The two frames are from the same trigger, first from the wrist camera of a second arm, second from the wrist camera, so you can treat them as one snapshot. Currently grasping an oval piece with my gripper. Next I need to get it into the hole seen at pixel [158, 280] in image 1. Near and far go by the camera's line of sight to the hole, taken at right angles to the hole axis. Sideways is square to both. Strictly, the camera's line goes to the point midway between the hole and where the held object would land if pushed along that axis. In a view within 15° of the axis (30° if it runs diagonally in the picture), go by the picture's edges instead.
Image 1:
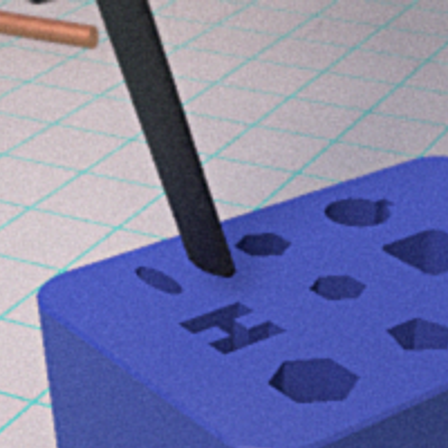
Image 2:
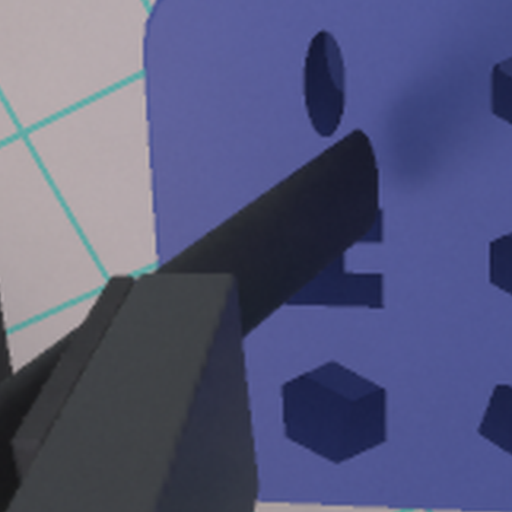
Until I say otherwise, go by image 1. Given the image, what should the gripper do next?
Tilt the oval piece's rear end 15° right and 9° farther from the camera, pivoting on its tip. Turn it 2° clockwise, as seen from its rear end. Move the oval piece 9.5 mm left and 5.0 mm farther from the camera. Then push it straight in.
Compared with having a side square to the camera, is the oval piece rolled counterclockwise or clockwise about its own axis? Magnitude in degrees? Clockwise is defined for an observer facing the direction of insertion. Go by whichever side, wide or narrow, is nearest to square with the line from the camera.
29° counterclockwise
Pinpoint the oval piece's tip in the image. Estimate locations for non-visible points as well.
(212, 266)
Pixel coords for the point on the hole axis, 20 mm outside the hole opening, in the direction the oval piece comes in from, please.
(151, 168)
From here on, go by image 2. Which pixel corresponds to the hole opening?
(324, 84)
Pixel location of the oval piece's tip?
(363, 180)
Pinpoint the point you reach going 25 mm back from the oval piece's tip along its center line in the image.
(256, 262)
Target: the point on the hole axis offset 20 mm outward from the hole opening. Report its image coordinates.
(294, 146)
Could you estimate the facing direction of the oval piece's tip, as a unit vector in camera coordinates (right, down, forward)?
[0.29, -0.39, 0.87]
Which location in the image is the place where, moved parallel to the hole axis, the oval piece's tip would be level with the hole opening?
(368, 164)
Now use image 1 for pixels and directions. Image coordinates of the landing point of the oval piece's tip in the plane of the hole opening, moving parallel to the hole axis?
(213, 292)
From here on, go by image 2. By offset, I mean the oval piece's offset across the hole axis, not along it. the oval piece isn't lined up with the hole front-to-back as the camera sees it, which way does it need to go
forward, toward the camera
